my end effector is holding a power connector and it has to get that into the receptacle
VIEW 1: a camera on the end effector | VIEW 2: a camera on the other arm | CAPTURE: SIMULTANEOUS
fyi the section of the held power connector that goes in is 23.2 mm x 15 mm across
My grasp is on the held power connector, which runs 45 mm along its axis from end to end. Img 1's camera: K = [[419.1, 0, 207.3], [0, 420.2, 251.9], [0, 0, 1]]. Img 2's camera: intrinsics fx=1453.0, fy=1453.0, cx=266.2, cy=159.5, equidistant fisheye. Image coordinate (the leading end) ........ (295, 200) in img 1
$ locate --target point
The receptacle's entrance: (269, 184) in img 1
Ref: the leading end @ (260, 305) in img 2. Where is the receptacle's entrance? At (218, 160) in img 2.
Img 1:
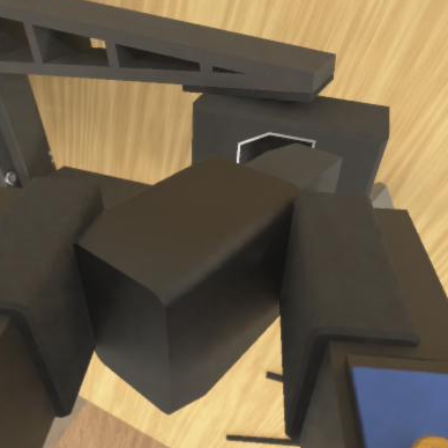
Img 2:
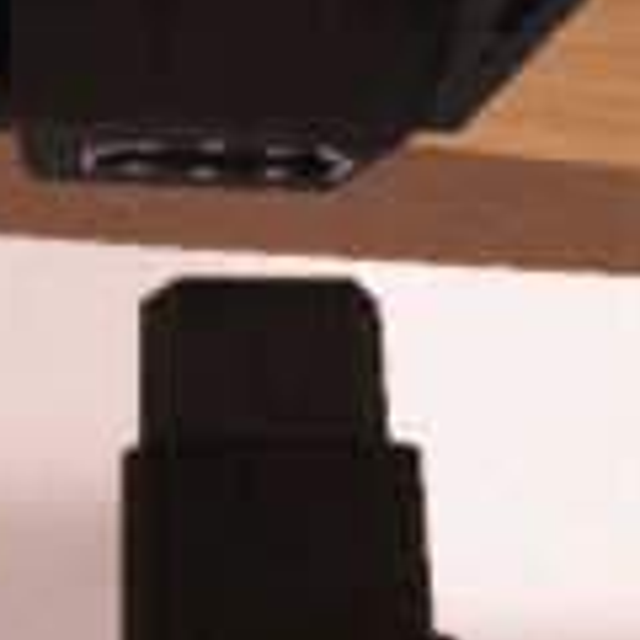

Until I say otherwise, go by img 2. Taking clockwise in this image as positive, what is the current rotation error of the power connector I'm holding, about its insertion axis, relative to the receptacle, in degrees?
-2°
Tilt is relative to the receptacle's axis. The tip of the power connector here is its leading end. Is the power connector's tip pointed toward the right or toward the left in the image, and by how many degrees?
Toward the left, 3°
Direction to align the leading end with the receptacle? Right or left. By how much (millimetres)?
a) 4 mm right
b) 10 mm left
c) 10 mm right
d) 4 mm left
d
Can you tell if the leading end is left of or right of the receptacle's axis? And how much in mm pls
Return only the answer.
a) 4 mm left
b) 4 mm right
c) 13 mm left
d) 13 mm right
b
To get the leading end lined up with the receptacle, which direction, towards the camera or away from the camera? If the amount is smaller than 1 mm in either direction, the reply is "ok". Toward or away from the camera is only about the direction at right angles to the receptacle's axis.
towards
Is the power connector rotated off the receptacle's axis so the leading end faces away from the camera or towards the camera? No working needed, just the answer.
away
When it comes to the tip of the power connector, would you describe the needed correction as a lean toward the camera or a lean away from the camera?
Toward
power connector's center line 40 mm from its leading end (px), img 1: (149, 314)
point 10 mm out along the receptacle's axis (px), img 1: (258, 206)
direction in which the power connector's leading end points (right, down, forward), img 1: [0.63, -0.47, 0.62]
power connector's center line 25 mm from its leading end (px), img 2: (269, 560)
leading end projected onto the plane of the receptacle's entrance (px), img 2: (262, 173)
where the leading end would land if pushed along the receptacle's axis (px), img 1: (305, 170)
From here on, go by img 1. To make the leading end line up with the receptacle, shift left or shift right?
left
